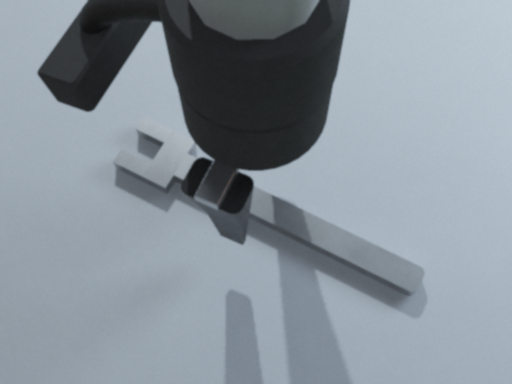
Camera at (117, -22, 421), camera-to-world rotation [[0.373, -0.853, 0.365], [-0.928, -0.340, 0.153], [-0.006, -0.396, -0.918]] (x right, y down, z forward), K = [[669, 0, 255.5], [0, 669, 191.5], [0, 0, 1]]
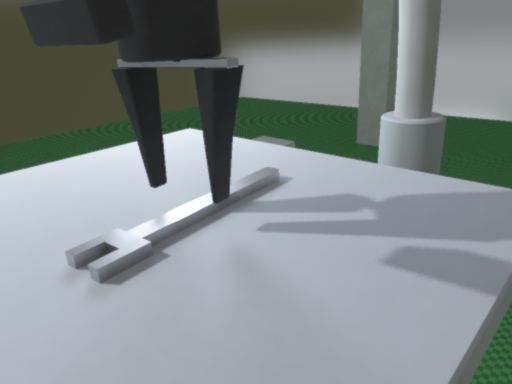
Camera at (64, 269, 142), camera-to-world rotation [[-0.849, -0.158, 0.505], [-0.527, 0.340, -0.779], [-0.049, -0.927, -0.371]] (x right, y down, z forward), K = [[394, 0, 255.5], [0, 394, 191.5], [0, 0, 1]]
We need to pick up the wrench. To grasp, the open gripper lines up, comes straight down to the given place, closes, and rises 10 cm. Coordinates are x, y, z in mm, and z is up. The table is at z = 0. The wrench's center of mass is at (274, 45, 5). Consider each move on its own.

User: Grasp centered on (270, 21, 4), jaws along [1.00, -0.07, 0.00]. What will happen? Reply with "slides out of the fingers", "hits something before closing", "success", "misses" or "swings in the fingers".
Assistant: success

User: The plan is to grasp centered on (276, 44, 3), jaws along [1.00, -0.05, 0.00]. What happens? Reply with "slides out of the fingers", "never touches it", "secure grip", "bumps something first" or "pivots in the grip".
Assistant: secure grip

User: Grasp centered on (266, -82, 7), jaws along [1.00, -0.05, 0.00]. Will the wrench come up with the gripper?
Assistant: No

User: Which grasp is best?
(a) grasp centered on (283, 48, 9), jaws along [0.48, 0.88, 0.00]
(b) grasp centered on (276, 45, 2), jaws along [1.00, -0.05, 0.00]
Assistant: (b)
